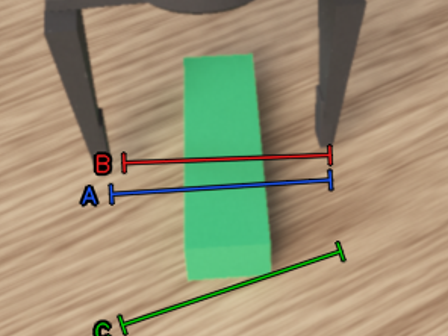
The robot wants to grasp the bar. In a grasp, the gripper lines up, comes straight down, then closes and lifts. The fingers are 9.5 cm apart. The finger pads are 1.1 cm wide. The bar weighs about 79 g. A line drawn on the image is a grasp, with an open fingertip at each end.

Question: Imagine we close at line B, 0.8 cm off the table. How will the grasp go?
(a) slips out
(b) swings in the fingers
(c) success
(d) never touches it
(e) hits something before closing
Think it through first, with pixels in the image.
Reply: Open fingertips: (124, 162) and (330, 155)
Way in: clear.
The fingers overlap it by 1.1 cm from their tips.
Width at the pads: 3.4 cm
Once gripped, the pads press on it head-on.
Weight: about 79 g
Center of mass: (223, 156), 0.0 cm horizontally from the middle of where it's gripped
The pads can hold that.
Answer: c
